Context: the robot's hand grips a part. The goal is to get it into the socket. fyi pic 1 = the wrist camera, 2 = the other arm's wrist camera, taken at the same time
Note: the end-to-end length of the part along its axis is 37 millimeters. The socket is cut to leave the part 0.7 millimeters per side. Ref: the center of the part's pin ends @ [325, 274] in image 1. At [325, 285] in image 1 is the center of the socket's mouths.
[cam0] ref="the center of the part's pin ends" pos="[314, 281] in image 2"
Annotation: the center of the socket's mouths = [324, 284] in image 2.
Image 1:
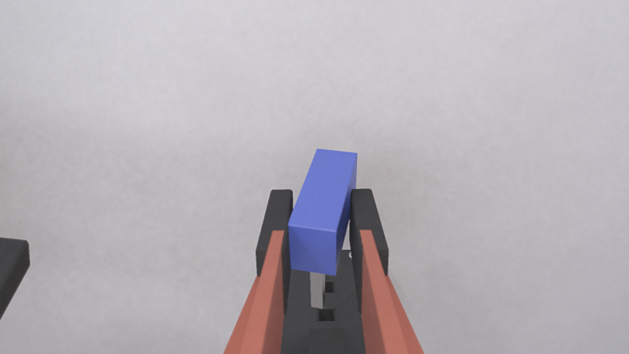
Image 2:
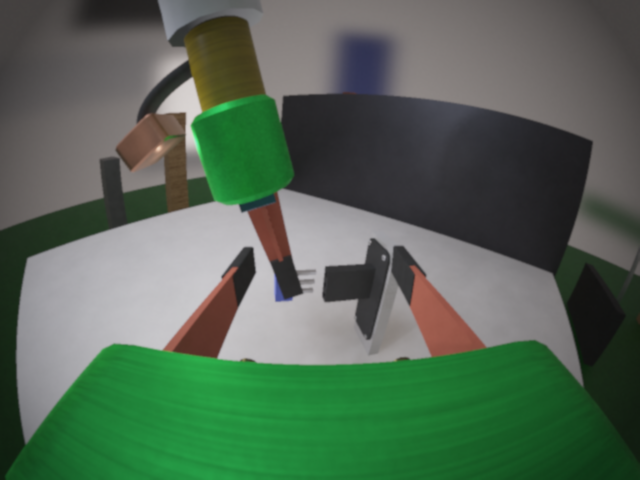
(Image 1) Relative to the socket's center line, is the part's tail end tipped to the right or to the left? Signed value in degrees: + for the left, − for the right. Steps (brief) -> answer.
Leading end at [325, 274]
30 mm back along its center line: [325, 204]
If it were straight, that would be at [325, 204]
The difference has a component of 0.0 px to the right
At about 3.4 px/mm, that's 0.0 / 3.4 = 0.0 mm
Its tail end leans asin(0.0 / 30) = 0° that way
So: 0

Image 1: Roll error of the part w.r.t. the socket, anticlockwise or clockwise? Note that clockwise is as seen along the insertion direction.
clockwise

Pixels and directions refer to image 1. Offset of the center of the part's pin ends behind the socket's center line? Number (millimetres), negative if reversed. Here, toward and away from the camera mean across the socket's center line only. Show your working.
Image 1: leading end at [325, 274], socket at [325, 285]
Image 2: leading end at [314, 281], socket at [324, 284]
Let g be the gap along the axis, d the offset away from image 1's camera, and s the offset to the right in image 1
s ≈ -0.1 mm
In image 1 it looks 3.5 mm out along the axis: 0.66 g + 0.75 d = 3.5
In image 2 it looks 9.5 mm out along the axis: 0.97 g + 0.15 d + 0.21 s = 9.5
Solving: g = 10.5 mm, d = -4.6 mm
So: -4.6

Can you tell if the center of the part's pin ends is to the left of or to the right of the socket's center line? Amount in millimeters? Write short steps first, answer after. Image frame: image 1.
Leading end at [325, 274], socket at [325, 285]
Gap along the axis ≈ 10.6 mm
Pushed straight in, it lands at [325, 296]
Its miss has a component of 0.1 px to the left
Scale that way ≈ 2.9 px/mm
Offset = 0.1 / 2.9 = 0.0 mm
So: 0.0 mm

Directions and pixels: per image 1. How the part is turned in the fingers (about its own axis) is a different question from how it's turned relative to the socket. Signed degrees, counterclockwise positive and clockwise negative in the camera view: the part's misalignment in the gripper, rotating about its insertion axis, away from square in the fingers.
-12°

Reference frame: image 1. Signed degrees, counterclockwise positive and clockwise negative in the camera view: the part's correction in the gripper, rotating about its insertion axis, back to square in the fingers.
12°
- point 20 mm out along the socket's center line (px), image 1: [325, 244]
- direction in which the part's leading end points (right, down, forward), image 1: [0.01, 0.81, 0.59]
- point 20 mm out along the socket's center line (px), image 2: [304, 286]
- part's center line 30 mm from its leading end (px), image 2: [282, 283]
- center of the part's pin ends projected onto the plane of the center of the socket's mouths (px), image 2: [325, 280]

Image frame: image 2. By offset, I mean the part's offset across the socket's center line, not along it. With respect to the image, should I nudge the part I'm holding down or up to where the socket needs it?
down

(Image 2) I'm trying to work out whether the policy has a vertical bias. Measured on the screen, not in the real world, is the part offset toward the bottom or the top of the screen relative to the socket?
Top

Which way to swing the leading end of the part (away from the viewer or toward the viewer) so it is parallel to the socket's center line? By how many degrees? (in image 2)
0°
